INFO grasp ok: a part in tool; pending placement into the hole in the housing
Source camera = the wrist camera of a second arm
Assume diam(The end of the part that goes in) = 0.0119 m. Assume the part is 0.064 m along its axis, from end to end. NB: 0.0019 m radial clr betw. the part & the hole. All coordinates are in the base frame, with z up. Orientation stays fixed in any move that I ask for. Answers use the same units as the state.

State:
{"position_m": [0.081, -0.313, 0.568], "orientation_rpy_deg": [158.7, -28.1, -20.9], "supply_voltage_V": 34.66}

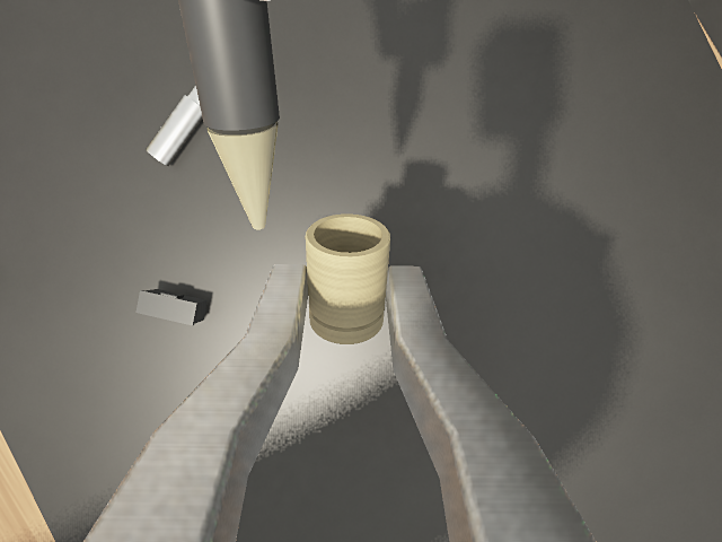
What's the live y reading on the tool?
-0.313
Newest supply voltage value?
34.66 V
